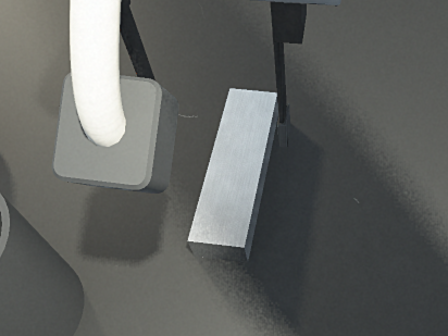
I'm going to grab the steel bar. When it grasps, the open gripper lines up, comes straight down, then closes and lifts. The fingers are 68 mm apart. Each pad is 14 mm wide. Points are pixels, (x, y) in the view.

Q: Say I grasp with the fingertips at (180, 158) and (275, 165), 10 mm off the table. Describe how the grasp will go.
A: It's held firmly, and lifts cleanly.
